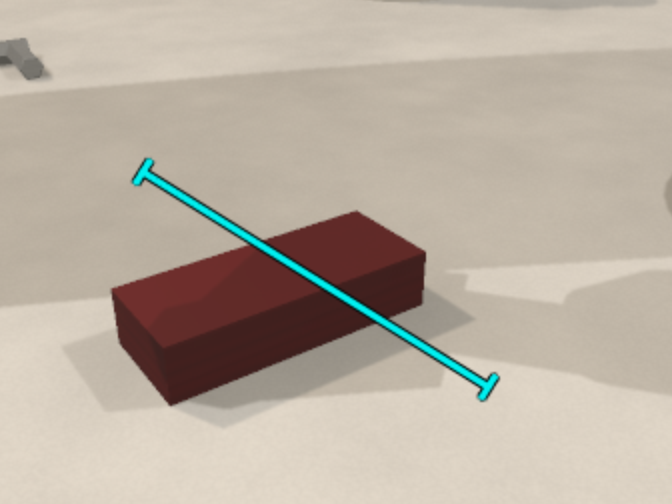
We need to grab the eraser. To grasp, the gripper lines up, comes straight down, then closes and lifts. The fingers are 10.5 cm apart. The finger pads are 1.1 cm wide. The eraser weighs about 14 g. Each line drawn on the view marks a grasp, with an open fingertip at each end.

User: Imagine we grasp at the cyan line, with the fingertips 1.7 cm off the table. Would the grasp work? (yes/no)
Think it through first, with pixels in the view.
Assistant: Open fingertips: (142, 171) and (488, 387)
Way in: clear.
Between the pads: nothing. They close 0.4 cm short of it.
Answer: no
